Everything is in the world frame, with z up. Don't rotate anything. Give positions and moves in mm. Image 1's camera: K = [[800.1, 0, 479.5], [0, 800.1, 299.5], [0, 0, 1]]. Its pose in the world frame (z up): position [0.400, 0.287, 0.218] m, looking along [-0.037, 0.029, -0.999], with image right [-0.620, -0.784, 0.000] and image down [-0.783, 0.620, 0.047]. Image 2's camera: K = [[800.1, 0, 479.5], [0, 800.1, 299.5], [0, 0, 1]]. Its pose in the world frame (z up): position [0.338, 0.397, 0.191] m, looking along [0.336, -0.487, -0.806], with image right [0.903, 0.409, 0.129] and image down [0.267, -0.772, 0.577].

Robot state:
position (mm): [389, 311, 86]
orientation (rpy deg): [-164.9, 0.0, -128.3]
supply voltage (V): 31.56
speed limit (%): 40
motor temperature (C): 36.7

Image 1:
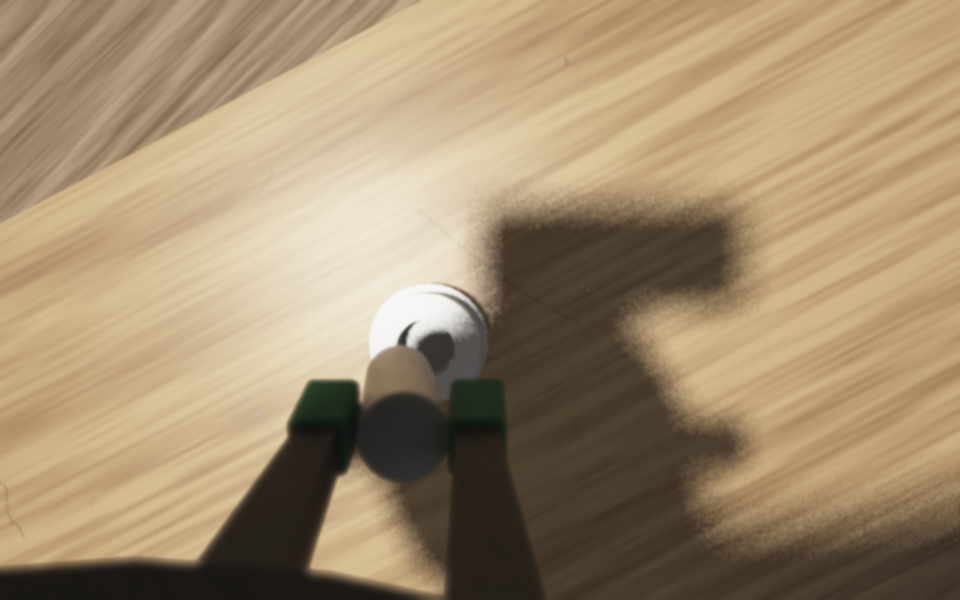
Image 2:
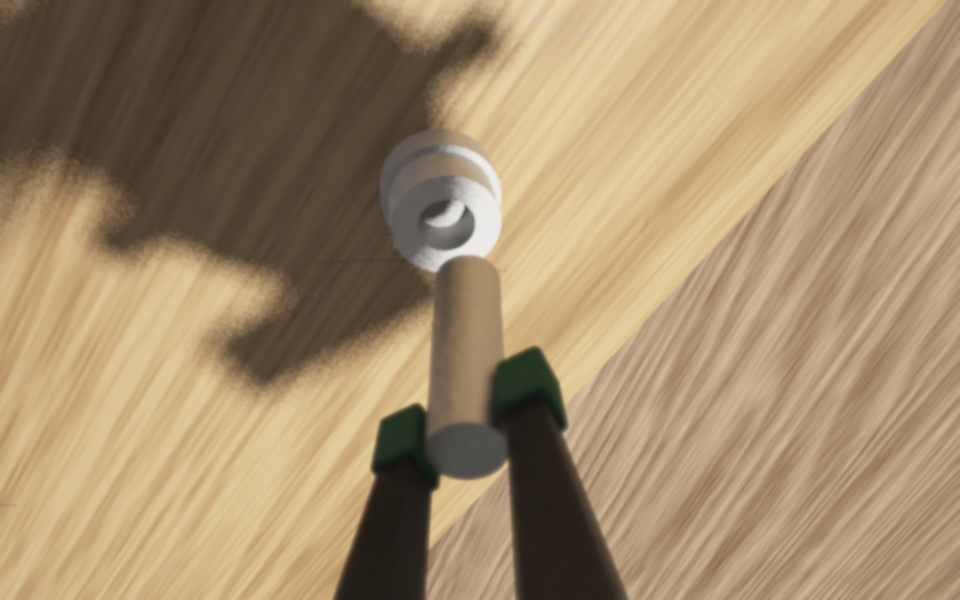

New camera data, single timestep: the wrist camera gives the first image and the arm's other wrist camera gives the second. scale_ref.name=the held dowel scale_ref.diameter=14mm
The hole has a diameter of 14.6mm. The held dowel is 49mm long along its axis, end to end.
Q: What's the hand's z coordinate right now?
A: 86 mm
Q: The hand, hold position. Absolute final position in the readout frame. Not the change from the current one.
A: [389, 311, 86]
